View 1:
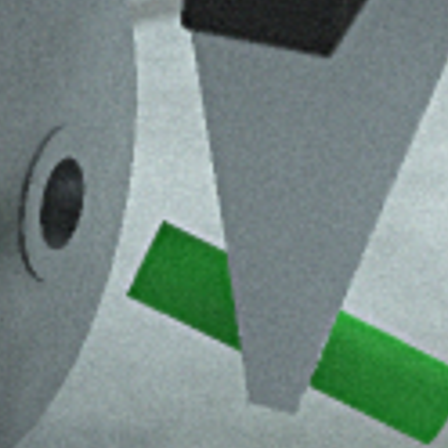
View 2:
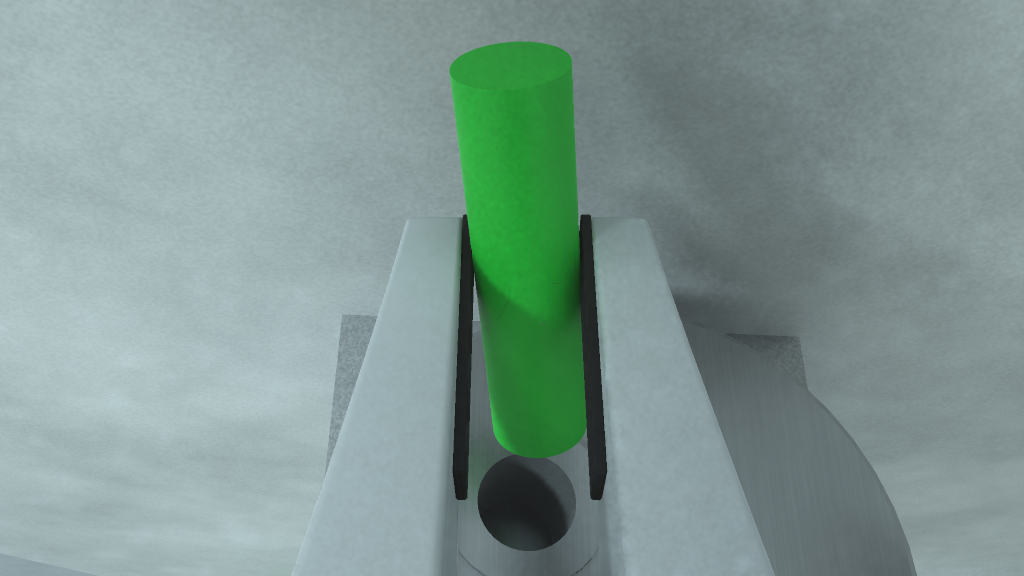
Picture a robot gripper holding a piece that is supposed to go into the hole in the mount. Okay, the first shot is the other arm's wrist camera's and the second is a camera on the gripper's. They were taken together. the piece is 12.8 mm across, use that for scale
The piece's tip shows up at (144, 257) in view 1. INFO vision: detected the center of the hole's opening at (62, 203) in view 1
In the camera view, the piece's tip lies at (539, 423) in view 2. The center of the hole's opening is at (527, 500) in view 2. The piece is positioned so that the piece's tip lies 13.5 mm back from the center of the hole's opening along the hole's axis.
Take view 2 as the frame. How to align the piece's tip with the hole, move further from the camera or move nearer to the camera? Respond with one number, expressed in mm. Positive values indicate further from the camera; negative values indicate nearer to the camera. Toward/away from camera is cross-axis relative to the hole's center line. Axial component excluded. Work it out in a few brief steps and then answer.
View 2: tip at (539, 423), hole at (527, 500)
View 1: tip at (144, 257), hole at (62, 203)
Let g be the gap along the axis, d the offset away from view 2's camera, and s the offset to the right in view 2
s ≈ -2.0 mm
In view 2 it looks 10.2 mm out along the axis: 0.3 g + 0.95 d + 0.02 s = 10.2
In view 1 it looks 13.6 mm out along the axis: 0.9 g + 0.08 d - 0.43 s = 13.6
Solving: g = 13.6 mm, d = 6.5 mm
So: -6.5
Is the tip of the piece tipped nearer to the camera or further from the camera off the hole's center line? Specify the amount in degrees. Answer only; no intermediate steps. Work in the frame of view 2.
Nearer, 21°
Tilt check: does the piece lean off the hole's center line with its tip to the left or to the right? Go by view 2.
Right
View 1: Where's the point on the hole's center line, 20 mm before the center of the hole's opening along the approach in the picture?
(183, 224)
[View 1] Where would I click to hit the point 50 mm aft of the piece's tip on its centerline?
(435, 404)
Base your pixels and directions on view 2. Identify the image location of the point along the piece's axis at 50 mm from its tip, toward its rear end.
(511, 77)
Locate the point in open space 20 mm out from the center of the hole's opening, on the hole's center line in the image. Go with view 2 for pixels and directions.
(544, 455)
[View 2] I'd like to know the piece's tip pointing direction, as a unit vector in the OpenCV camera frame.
[0.08, 0.81, 0.58]
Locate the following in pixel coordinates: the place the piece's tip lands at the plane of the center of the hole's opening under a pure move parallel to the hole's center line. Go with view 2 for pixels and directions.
(528, 456)
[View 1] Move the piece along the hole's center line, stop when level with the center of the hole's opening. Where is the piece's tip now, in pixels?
(64, 243)
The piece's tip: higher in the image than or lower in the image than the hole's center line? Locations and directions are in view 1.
Lower
